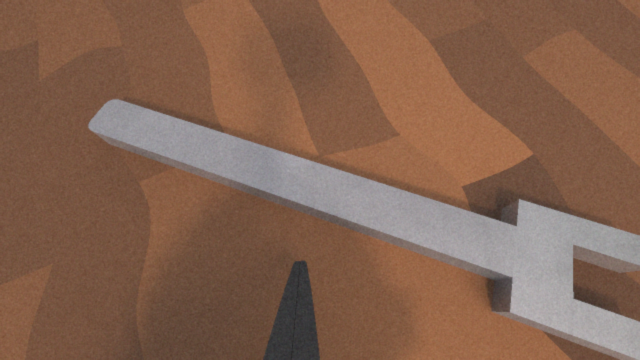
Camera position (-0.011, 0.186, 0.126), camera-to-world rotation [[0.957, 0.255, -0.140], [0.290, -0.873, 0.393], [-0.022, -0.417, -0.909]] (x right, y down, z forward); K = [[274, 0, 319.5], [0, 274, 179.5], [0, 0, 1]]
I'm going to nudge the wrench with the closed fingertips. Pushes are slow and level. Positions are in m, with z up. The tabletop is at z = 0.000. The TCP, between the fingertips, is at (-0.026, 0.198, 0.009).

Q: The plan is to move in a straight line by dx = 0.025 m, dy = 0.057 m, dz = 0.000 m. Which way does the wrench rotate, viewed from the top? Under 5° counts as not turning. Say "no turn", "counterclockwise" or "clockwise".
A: no turn

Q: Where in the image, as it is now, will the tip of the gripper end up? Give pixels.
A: (387, 162)

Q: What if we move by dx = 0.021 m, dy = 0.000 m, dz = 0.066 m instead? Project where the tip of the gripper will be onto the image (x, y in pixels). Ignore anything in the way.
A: (375, 247)

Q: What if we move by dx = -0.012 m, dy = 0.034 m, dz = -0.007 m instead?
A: (300, 189)

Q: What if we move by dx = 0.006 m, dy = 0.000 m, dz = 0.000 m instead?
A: (314, 268)

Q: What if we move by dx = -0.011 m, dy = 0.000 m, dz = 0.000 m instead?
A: (274, 255)

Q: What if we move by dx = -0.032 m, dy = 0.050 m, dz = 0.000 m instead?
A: (272, 145)
